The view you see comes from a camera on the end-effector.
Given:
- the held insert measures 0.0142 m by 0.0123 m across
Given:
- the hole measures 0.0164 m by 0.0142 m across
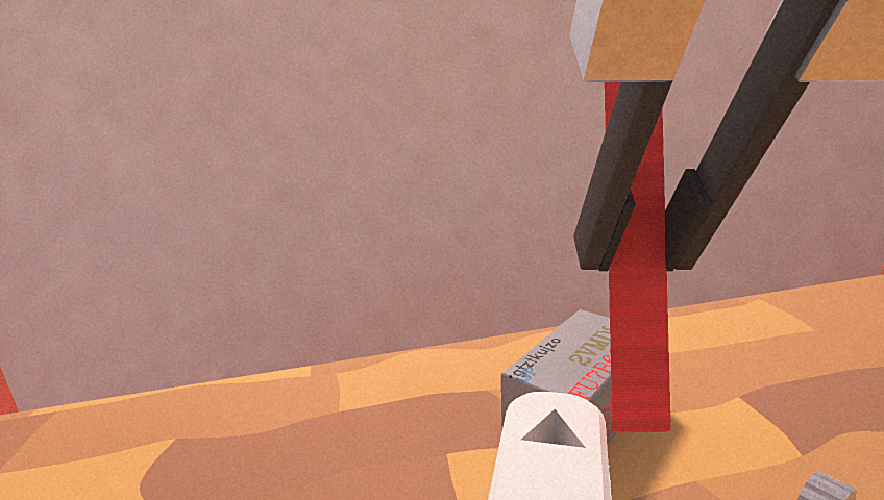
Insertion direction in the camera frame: [0.06, 0.94, 0.34]
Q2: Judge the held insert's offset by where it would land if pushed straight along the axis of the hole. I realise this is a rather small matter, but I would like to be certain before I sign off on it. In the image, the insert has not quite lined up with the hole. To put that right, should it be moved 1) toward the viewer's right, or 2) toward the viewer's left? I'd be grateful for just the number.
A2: 2
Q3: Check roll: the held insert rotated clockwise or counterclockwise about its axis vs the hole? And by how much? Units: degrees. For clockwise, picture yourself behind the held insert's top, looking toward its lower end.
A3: 14 degrees counterclockwise
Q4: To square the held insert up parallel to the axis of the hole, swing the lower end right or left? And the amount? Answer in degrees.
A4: 4 degrees left
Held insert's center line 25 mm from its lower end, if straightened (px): (643, 340)
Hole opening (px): (553, 431)
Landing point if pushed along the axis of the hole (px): (634, 440)
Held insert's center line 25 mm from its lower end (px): (633, 327)
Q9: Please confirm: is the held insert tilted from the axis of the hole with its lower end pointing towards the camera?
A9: Yes
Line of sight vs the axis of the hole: 51 degrees
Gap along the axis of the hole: 4.0 mm
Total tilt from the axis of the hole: 22 degrees
